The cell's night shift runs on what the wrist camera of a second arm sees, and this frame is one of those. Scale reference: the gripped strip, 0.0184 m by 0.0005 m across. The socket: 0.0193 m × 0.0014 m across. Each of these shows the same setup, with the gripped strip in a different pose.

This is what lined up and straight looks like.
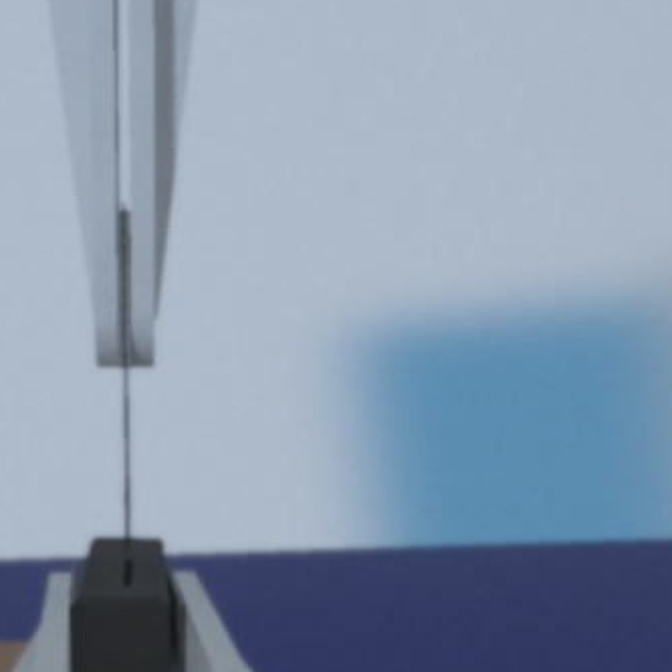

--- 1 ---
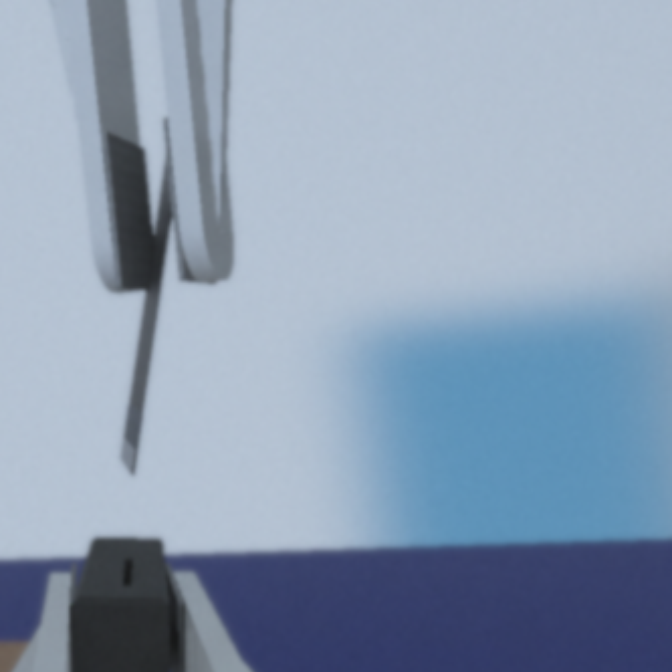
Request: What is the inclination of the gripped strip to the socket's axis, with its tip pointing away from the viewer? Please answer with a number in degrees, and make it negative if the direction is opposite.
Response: 1
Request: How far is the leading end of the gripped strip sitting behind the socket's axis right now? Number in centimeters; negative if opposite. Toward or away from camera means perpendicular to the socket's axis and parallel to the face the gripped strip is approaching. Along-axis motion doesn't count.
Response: -0.34
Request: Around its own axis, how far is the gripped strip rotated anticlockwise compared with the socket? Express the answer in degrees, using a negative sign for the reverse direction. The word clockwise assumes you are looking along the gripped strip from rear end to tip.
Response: 8
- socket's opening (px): (128, 571)

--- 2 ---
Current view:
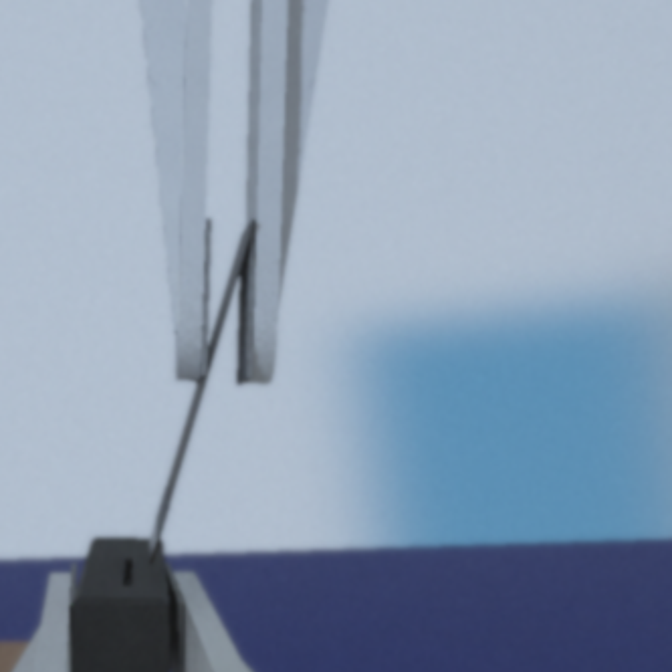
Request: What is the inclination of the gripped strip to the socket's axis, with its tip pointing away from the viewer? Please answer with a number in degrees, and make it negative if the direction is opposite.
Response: 0
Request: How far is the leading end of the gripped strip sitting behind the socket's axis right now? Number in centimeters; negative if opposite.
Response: -0.24
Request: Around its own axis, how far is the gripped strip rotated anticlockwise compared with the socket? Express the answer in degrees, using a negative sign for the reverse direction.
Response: 0
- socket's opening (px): (128, 571)

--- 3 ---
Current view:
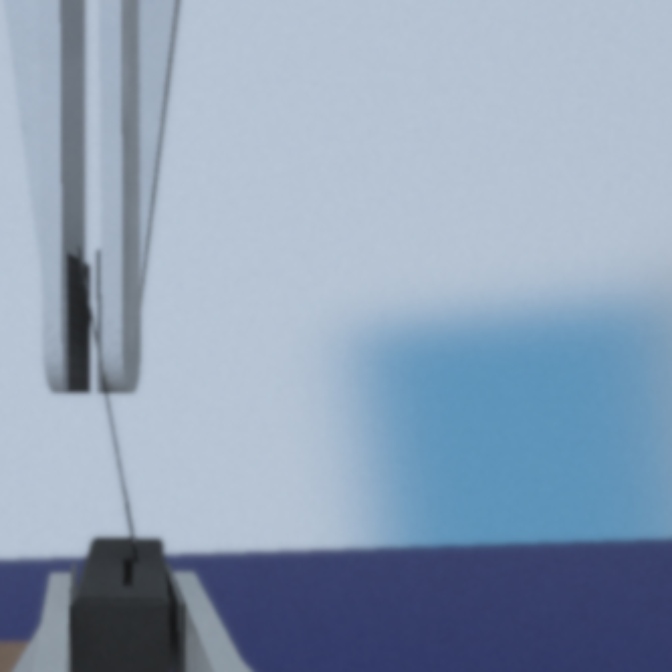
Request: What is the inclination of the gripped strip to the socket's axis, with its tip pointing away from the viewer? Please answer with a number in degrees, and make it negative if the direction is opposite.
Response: 0
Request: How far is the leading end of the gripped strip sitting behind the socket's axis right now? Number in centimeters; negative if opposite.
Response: 1.36
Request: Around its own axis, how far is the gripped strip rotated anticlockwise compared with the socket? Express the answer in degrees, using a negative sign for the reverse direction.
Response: 2
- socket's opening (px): (128, 571)

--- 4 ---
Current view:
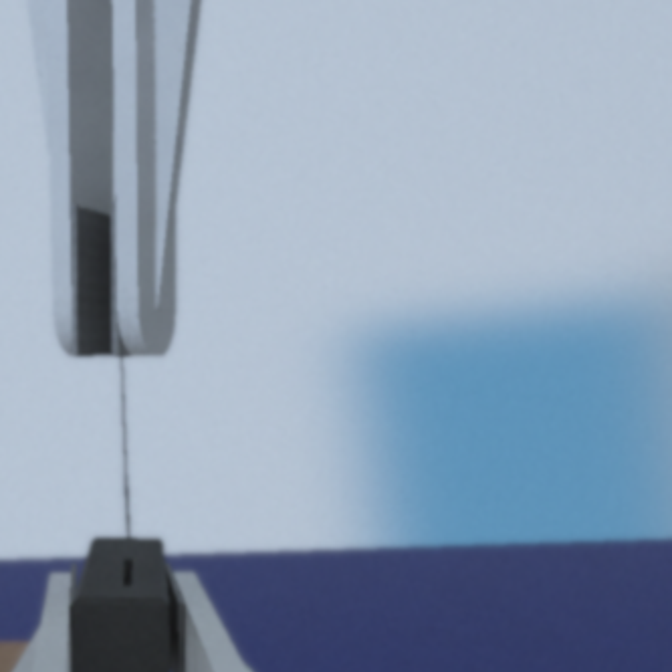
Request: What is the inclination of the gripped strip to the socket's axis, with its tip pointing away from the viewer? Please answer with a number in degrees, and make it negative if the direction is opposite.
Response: -4
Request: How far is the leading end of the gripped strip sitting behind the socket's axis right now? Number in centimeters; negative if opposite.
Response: 0.00
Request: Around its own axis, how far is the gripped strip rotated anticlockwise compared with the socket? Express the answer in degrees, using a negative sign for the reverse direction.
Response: 2
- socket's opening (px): (128, 571)

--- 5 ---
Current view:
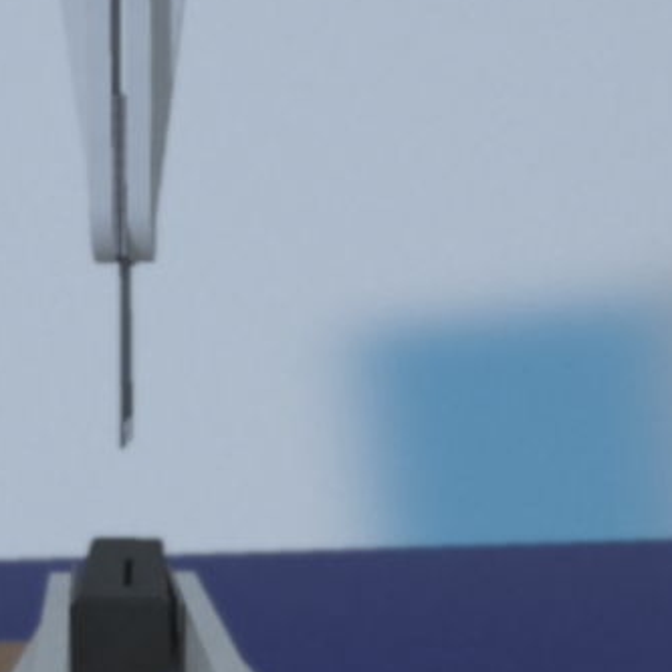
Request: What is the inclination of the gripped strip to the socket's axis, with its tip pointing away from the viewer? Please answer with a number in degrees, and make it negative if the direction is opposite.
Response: 0
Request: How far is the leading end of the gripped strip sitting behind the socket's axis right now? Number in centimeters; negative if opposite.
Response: -0.51
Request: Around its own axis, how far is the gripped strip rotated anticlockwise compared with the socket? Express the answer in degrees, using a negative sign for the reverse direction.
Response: -4
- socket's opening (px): (128, 571)

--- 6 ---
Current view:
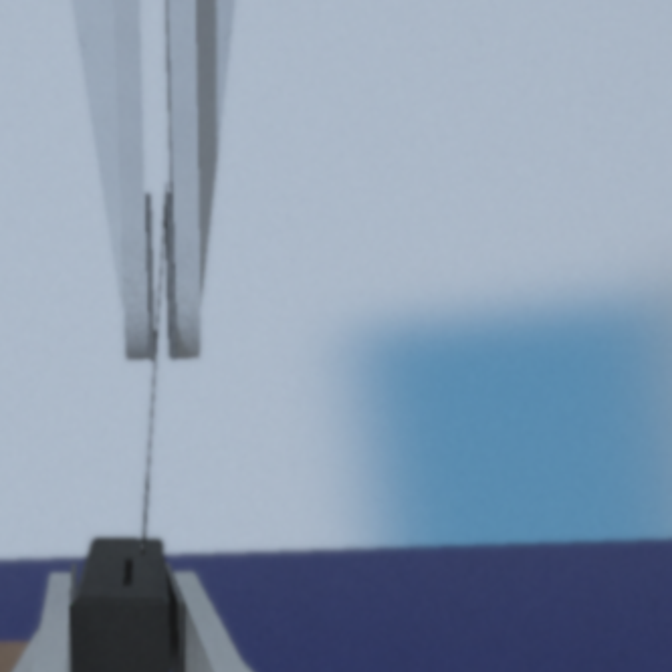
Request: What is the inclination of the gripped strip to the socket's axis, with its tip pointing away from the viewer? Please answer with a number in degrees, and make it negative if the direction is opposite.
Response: -3
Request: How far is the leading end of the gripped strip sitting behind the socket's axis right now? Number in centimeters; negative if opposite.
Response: -0.98
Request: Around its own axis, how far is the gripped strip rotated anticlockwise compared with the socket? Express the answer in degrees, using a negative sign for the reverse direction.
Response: 0
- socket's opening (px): (128, 571)
